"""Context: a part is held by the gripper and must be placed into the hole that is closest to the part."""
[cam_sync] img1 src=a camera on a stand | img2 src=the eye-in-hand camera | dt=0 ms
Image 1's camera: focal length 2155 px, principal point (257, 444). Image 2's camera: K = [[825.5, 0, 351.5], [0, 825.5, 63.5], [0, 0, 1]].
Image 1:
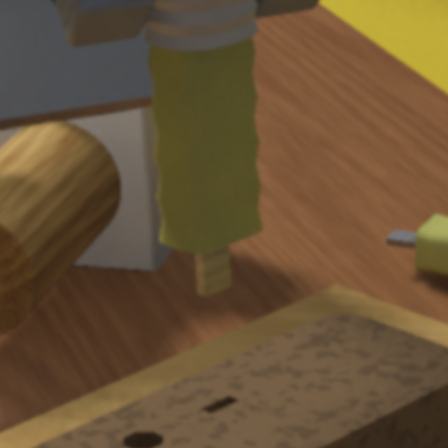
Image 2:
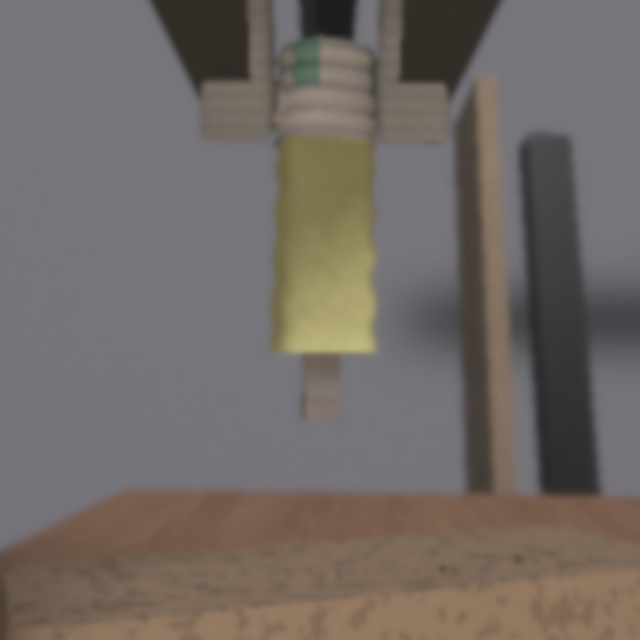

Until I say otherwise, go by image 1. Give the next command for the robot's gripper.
It's lined up and straight, so slide it straight in.
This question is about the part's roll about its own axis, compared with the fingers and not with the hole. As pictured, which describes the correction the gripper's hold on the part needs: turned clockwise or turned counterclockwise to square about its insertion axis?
It needs to be turned clockwise.
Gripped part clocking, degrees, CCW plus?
+21°
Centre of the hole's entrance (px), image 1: (219, 404)
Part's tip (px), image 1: (214, 290)
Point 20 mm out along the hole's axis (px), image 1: (211, 251)
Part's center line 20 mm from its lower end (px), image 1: (205, 127)
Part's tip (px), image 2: (320, 420)
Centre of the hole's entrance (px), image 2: (318, 577)
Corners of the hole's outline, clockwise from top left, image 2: (293, 577), (336, 573), (343, 577), (300, 581)
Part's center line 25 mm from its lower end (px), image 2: (324, 194)
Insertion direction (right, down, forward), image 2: [-0.01, 0.94, -0.34]
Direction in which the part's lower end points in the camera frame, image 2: [-0.01, 0.94, -0.34]
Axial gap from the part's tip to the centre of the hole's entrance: 15 mm
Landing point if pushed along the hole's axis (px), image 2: (317, 577)
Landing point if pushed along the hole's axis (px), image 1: (220, 404)
